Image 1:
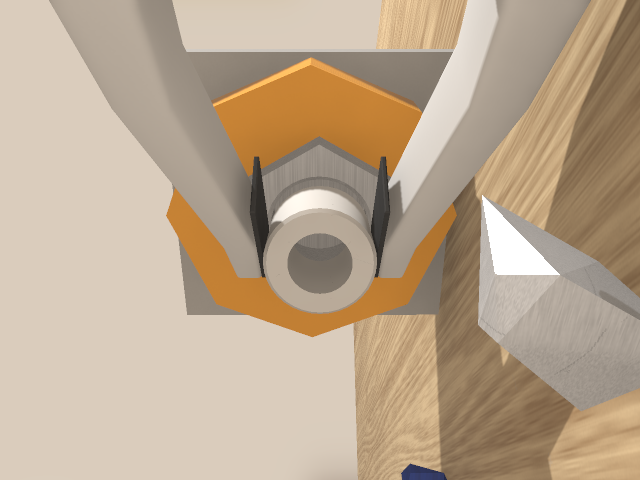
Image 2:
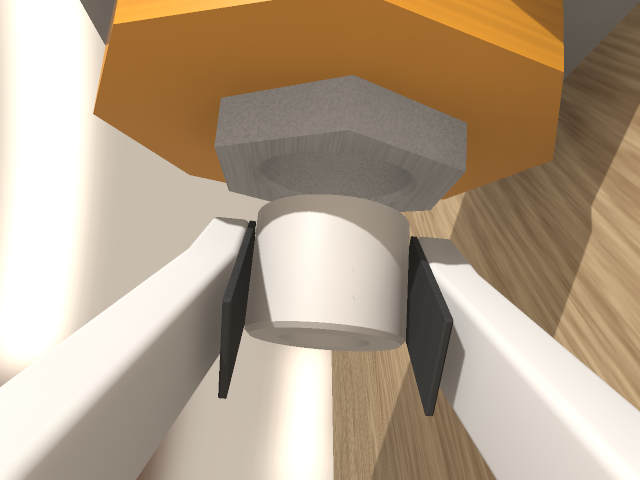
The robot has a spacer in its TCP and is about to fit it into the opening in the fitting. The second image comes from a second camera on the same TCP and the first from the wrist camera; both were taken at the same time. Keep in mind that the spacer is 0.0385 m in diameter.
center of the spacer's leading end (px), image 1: [320, 234]
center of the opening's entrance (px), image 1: [319, 226]
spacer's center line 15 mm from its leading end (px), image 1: [320, 248]
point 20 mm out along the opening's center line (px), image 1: [319, 248]
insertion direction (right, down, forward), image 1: [0.00, -0.42, 0.91]
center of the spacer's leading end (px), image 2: [333, 223]
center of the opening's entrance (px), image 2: [335, 182]
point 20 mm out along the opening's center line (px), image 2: [329, 257]
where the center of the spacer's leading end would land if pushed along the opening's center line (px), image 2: [336, 180]
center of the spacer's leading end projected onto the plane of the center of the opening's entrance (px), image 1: [319, 222]
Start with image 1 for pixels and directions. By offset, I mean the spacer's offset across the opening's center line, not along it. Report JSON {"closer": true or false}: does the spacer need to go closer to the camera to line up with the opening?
{"closer": false}
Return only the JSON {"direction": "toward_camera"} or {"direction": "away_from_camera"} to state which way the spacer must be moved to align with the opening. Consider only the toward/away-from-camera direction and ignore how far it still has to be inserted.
{"direction": "away_from_camera"}
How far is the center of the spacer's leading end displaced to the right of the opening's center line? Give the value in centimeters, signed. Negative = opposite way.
+0.03
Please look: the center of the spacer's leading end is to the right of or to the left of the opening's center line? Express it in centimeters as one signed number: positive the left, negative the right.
-0.03
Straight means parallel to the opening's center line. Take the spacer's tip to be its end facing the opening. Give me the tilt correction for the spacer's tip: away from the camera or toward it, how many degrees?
Toward the camera, 5°
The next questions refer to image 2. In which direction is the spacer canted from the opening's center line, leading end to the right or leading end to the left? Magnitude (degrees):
0 degrees
